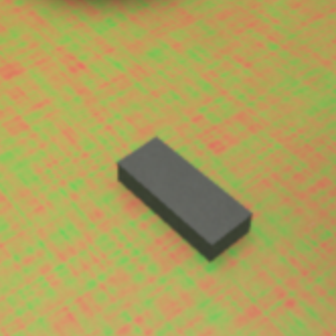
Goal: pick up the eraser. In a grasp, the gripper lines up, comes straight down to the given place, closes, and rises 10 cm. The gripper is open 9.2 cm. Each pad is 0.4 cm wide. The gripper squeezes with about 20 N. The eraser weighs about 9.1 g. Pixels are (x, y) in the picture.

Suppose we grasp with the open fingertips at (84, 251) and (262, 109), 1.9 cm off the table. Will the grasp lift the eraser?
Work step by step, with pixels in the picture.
Way in: clear.
Between the pads: nothing. They close 0.8 cm short of it.
Answer: No.
